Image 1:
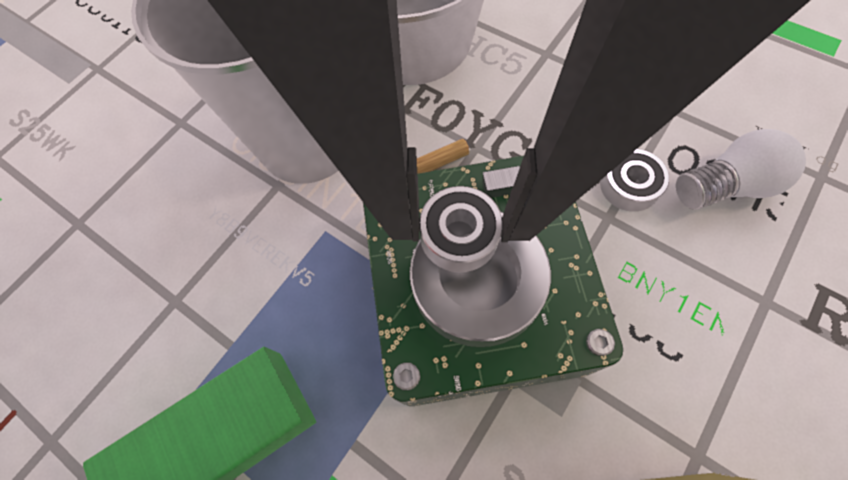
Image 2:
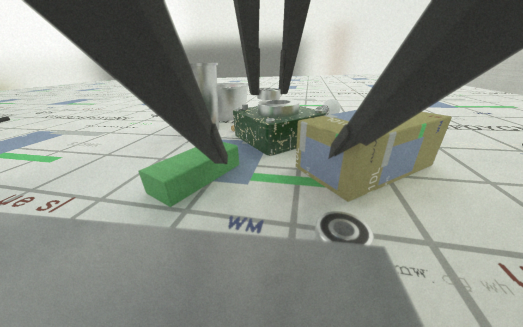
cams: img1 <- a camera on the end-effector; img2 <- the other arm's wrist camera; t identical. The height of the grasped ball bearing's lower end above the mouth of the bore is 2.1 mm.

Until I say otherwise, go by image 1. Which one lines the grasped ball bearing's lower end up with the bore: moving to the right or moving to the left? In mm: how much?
6 mm right
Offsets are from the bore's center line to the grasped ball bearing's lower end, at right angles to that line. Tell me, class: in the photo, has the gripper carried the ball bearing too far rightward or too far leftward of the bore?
It has carried it too far leftward.
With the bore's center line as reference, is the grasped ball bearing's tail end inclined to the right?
Yes
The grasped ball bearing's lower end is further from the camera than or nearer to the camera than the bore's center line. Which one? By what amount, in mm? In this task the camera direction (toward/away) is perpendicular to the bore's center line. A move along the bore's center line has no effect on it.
8 mm further
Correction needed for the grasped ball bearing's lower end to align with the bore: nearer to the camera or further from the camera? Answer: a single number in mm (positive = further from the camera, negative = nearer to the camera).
-8
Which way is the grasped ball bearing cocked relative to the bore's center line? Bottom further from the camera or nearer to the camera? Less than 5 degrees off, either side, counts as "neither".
neither
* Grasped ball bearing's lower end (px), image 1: (459, 234)
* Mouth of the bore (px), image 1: (479, 270)
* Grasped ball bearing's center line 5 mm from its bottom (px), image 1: (460, 226)
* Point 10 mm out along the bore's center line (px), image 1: (481, 255)
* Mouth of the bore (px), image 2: (278, 101)
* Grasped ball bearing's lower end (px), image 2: (268, 98)
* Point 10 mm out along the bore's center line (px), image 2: (278, 88)
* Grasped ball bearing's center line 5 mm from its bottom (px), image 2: (268, 92)
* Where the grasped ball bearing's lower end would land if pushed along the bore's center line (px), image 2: (268, 101)
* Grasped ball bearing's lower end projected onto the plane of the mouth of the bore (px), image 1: (459, 238)
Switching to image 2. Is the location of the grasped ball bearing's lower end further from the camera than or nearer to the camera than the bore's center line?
Further
